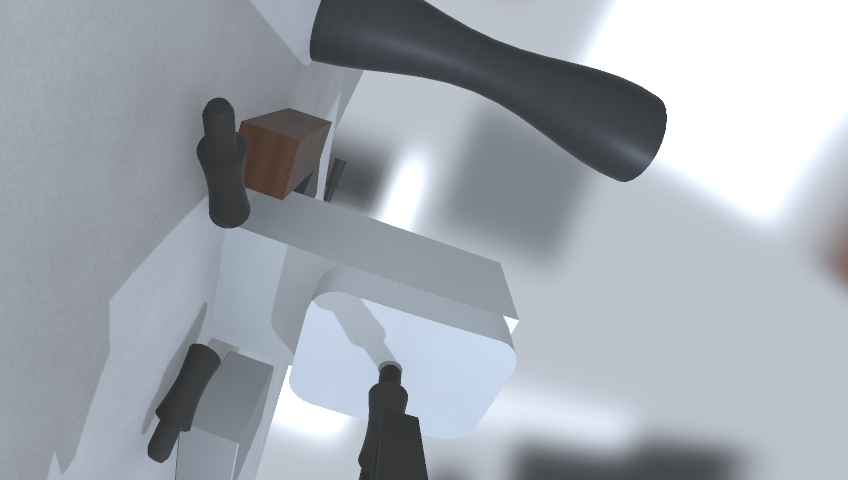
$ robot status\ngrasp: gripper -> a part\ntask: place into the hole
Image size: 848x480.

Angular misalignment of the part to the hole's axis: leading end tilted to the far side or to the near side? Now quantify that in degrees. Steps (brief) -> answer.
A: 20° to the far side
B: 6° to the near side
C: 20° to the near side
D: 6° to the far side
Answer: Leading end at [390, 370]
10 mm back along its center line: [388, 389]
If it were straight, that would be at [388, 391]
The difference has a component of 2.2 px to the near side
At about 2.31 px/mm, that's 2.2 / 2.31 = 1.0 mm
Its tail end leans asin(1.0 / 10) = 6° that way, so its leading end points to the far side
So: D
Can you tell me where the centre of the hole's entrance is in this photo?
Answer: [390, 369]
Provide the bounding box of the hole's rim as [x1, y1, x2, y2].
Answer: [378, 360, 402, 378]
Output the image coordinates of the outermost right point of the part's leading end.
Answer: [398, 370]
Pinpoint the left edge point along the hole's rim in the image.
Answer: [378, 368]
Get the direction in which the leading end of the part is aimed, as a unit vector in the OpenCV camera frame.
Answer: [-0.01, -0.33, 0.94]
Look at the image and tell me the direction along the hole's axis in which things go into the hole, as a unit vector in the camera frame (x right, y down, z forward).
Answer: [0.00, -0.42, 0.91]
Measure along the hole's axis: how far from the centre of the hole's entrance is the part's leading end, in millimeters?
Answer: 0.3 mm
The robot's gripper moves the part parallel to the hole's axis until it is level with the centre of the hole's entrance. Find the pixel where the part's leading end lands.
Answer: [390, 369]
